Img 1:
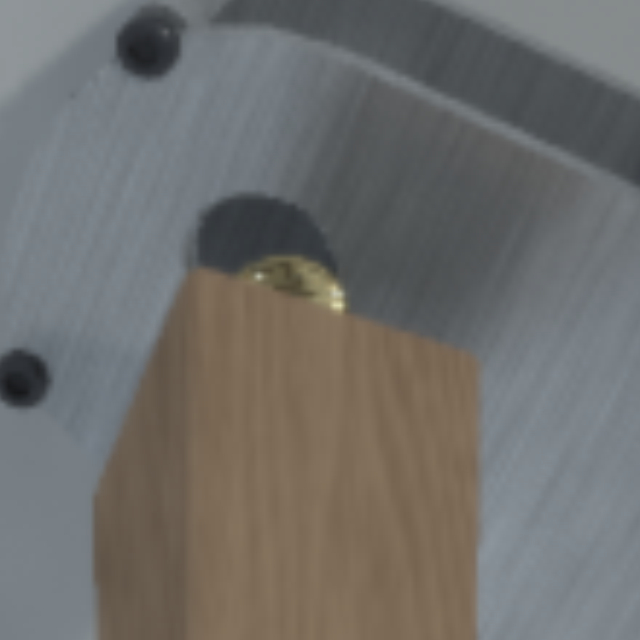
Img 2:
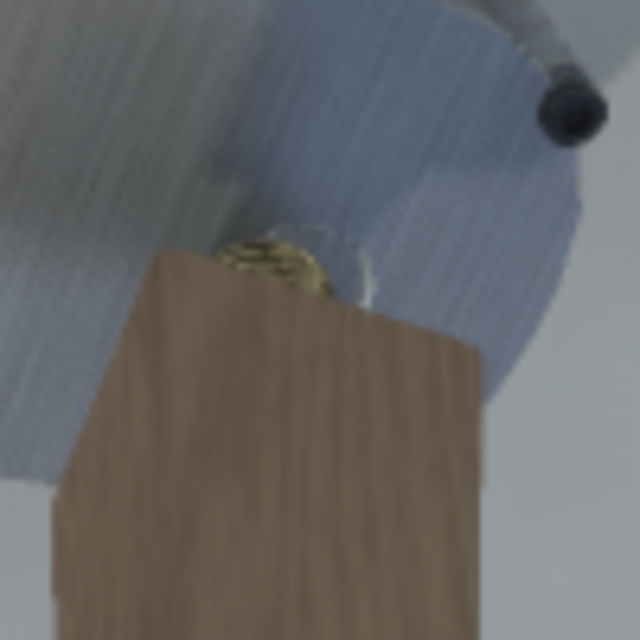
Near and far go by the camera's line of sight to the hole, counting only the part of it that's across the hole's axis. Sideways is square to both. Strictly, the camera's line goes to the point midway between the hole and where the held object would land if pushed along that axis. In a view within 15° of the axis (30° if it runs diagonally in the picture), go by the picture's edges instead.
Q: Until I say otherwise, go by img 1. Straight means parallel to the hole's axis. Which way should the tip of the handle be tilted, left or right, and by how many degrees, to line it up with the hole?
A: Right, 15 degrees
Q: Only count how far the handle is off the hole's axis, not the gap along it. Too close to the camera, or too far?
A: Too far.
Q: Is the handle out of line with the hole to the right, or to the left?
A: right
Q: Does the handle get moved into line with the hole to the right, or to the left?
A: left
